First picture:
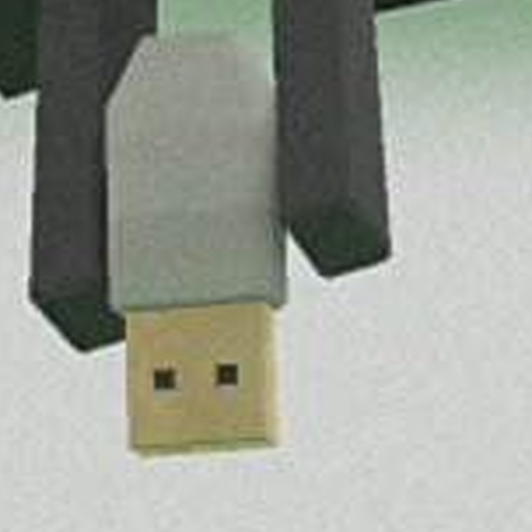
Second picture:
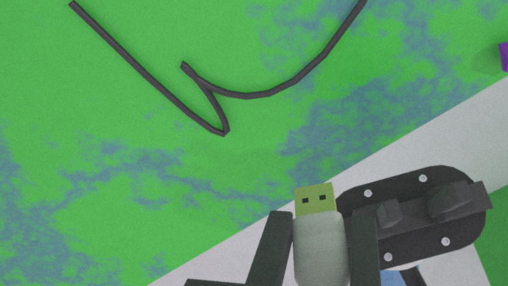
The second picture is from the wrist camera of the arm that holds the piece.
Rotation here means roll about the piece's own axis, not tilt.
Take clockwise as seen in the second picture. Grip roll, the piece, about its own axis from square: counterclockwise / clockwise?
counterclockwise
